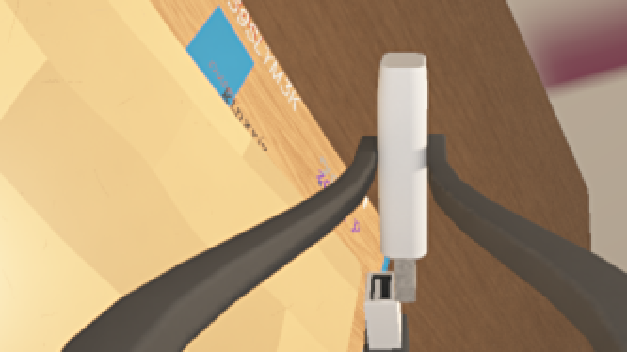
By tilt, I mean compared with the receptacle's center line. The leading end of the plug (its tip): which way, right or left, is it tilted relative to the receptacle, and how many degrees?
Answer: Left, 3°

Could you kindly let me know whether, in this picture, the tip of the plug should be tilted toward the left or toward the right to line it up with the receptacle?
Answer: The tip should be tilted toward the right.

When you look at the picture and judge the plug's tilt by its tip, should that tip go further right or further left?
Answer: The tip should go further right.

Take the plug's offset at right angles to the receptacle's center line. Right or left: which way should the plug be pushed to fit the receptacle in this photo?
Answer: It should be pushed to the left.

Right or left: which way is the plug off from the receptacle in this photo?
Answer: It's off to the right.

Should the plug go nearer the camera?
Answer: No
